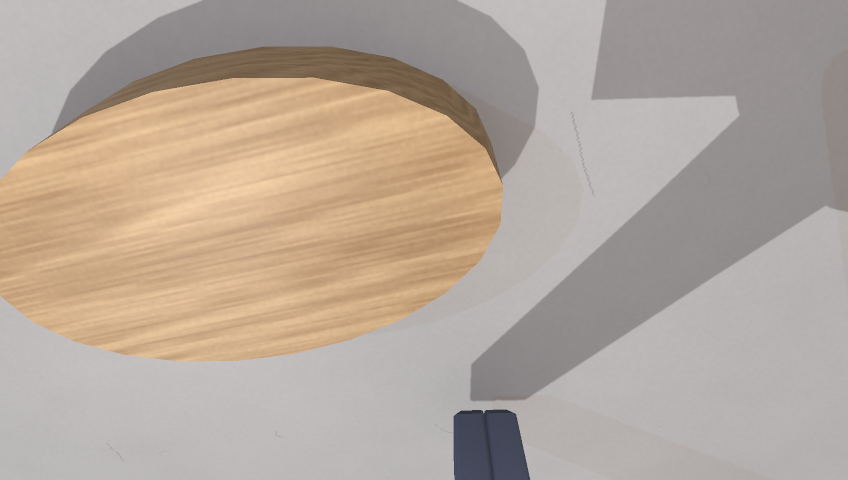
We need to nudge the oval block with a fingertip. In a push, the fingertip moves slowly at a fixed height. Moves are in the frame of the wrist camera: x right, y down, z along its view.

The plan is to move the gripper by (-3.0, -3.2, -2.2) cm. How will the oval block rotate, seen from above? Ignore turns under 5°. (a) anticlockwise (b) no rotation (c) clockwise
b

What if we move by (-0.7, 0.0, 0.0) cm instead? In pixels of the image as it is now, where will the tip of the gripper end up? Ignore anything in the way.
(448, 424)

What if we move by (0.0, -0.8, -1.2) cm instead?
(490, 403)
